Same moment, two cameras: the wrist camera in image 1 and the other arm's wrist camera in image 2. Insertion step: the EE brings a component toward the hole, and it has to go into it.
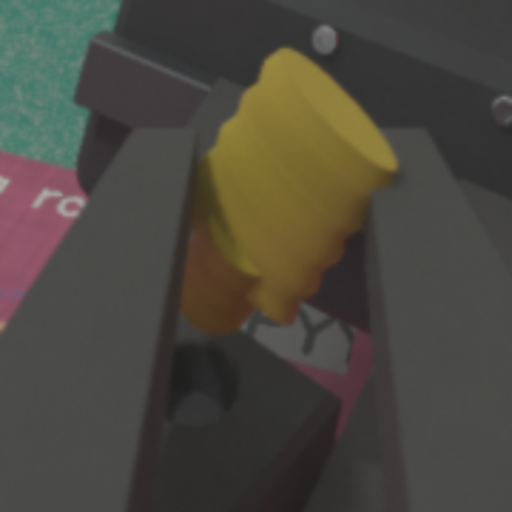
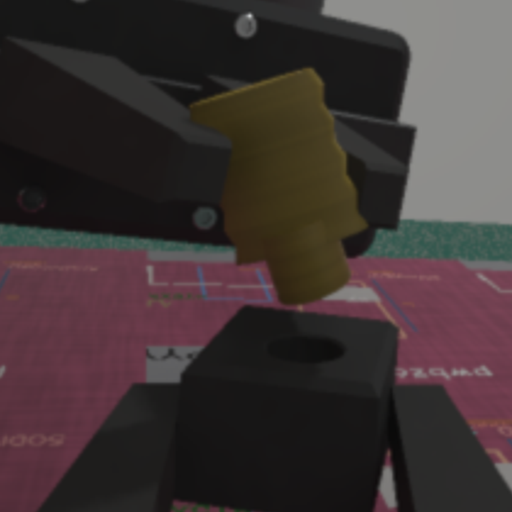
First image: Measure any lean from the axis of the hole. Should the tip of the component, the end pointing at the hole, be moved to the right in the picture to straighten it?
Yes

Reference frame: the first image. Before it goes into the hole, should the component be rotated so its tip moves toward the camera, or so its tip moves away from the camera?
It should be rotated so its tip moves toward the camera.

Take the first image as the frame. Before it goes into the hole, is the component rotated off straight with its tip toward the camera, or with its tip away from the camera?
It's rotated with its tip away from the camera.

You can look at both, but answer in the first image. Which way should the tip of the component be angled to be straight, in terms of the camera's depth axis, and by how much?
Toward the camera, 7°

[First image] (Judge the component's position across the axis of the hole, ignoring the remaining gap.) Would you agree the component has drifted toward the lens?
No
